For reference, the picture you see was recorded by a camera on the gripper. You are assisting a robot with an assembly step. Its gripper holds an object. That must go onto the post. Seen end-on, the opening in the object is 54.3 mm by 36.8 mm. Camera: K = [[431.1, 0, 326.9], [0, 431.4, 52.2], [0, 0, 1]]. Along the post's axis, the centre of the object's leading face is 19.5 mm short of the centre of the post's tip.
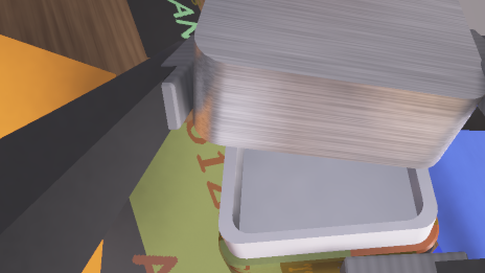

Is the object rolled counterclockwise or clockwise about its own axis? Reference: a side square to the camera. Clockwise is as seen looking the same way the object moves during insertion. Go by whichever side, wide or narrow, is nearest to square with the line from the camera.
counterclockwise
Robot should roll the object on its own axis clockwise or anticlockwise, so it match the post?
anticlockwise
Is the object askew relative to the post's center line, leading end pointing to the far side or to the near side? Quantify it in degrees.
3.8° to the near side
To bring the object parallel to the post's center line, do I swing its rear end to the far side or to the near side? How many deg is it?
3.8° to the near side
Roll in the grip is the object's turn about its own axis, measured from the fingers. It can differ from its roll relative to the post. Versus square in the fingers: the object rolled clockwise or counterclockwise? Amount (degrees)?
0.2° counterclockwise
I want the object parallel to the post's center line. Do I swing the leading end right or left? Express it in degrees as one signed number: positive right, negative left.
13.7
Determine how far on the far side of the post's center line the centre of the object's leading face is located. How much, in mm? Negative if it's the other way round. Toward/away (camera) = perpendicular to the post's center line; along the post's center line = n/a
10.3
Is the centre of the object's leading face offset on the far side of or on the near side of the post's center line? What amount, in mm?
10.3 mm to the far side
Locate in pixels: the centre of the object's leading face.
[322, 89]
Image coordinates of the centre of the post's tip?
[325, 166]
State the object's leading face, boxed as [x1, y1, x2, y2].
[185, 20, 446, 173]
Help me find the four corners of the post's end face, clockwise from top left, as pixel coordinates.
[228, 116], [411, 103], [442, 226], [216, 245]
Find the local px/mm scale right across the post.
3.8
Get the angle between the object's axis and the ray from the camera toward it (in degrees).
43.4
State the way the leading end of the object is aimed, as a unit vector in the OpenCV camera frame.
[-0.22, 0.71, 0.66]
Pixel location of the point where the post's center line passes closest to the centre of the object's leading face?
[323, 125]
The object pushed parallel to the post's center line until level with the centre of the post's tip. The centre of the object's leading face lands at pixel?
[324, 132]
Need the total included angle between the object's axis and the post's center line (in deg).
14.2
